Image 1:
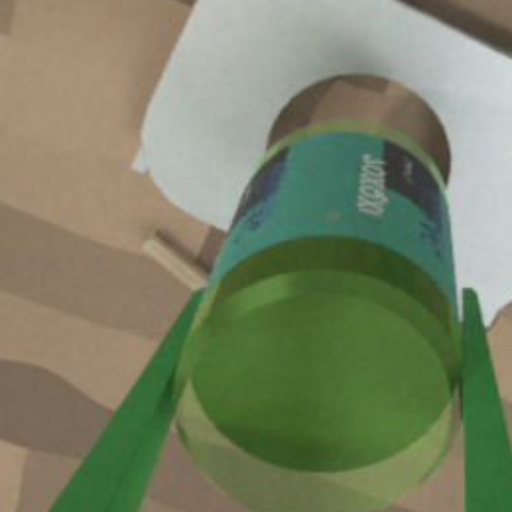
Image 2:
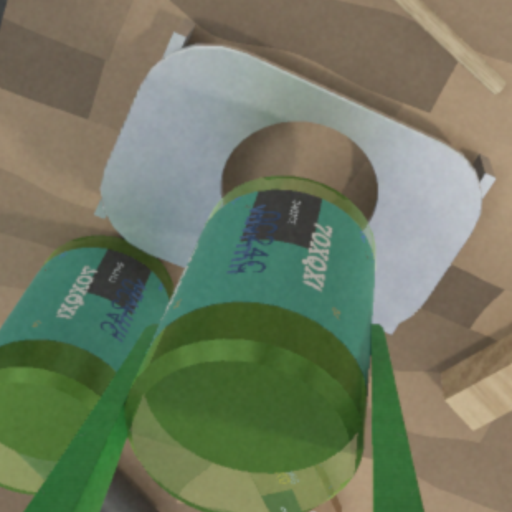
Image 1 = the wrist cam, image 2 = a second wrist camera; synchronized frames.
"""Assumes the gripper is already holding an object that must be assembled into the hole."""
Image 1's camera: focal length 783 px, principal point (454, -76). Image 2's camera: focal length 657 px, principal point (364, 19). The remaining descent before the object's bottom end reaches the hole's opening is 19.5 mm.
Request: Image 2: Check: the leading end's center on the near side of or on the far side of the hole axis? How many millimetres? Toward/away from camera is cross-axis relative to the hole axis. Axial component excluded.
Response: 0.6 mm to the far side
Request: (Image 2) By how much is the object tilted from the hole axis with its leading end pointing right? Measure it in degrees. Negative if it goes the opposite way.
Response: 3
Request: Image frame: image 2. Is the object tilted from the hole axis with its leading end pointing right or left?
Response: right
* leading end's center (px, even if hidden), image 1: (346, 209)
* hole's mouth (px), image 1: (358, 161)
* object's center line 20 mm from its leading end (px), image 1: (337, 276)
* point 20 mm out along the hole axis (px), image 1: (346, 213)
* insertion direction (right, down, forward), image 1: [0.00, -0.20, 0.98]
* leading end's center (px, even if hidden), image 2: (290, 244)
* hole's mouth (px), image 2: (299, 191)
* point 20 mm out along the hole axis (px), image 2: (290, 243)
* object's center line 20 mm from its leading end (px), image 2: (274, 311)
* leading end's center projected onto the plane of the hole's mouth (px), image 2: (299, 193)
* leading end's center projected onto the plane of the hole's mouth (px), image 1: (358, 158)
